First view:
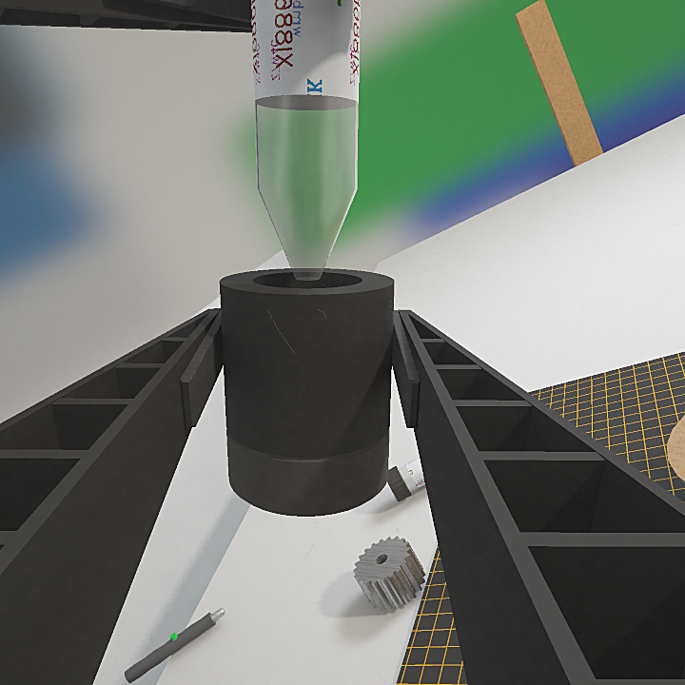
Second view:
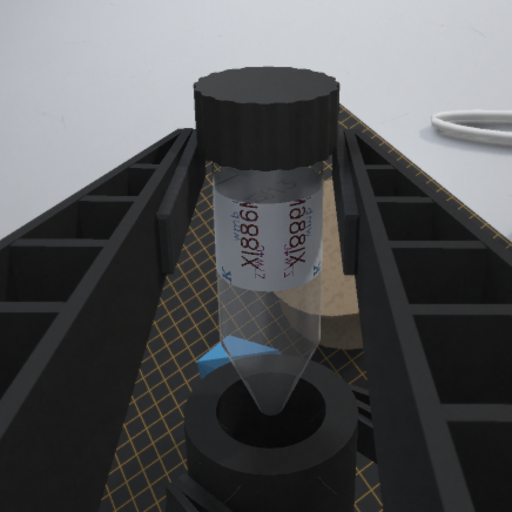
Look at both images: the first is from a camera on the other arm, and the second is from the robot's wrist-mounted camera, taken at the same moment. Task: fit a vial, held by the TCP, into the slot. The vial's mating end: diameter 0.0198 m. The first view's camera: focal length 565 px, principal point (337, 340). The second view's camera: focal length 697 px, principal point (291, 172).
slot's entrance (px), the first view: (307, 279)
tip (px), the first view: (307, 278)
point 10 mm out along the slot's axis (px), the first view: (307, 230)
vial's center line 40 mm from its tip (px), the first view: (306, 67)
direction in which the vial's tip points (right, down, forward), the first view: [-0.01, 0.97, 0.25]
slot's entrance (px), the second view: (271, 407)
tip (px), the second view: (271, 407)
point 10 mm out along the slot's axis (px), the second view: (270, 367)
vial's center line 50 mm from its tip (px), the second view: (268, 183)
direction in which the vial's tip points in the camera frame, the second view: [0.00, 0.93, 0.37]
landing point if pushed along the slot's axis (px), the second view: (271, 407)
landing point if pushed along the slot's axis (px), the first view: (307, 279)
